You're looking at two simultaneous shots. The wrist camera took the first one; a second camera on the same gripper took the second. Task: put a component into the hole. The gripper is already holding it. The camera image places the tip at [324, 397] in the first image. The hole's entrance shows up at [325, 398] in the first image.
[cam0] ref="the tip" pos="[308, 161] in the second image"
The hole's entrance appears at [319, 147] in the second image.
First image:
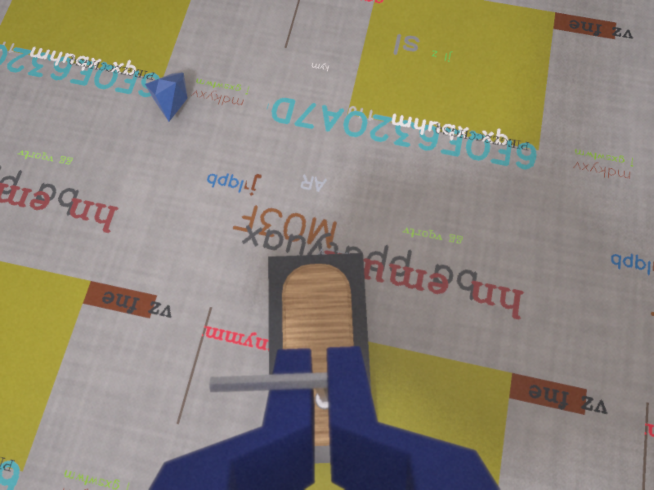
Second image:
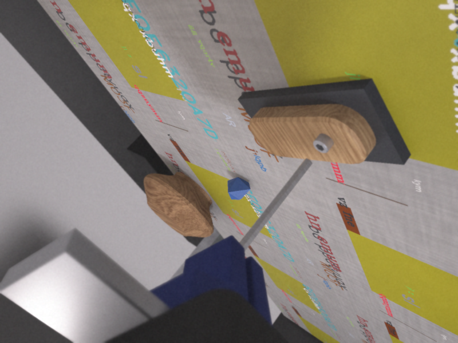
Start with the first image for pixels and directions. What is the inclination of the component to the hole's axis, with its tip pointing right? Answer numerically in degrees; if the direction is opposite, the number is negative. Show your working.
Tip at [324, 397]
50 mm back along its center line: [320, 385]
If it were straight, that would be at [321, 385]
The difference has a component of 1.0 px left
At about 4.17 px/mm, that's 1.0 / 4.17 = 0.2 mm
Its tail end leans asin(0.2 / 50) = 0° that way
Final answer: 0
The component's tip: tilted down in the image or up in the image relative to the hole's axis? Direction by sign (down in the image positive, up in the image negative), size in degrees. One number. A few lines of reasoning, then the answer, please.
Tip at [324, 397]
50 mm back along its center line: [320, 385]
If it were straight, that would be at [321, 385]
The difference has a component of 0.9 px down in the image
At about 4.28 px/mm, that's 0.9 / 4.28 = 0.2 mm
Its tail end leans asin(0.2 / 50) = 0° that way
Final answer: 0
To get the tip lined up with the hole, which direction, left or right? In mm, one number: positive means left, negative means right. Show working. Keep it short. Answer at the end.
Tip at [324, 397], hole at [325, 398]
Gap along the axis ≈ 7.5 mm
Pushed straight in, it lands at [325, 398]
Its miss has a component of 0.3 px right
Scale that way ≈ 2.99 px/mm
Offset = 0.3 / 2.99 = 0.1 mm
Final answer: 0.1
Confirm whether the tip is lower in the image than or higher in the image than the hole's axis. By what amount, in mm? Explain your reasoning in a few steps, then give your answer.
Tip at [324, 397], hole at [325, 398]
Gap along the axis ≈ 7.5 mm
Pushed straight in, it lands at [325, 398]
Its miss has a component of 0.4 px up in the image
Scale that way ≈ 3.09 px/mm
Offset = 0.4 / 3.09 = 0.1 mm
Final answer: higher, 0.1 mm
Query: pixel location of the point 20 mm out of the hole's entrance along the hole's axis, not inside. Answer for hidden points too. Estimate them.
[324, 395]
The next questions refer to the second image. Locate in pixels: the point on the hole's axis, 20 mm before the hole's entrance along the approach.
[290, 185]
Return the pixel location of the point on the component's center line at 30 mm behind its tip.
[262, 221]
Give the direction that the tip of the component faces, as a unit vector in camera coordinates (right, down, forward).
[0.62, -0.72, 0.32]
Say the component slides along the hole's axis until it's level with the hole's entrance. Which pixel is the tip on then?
[319, 147]
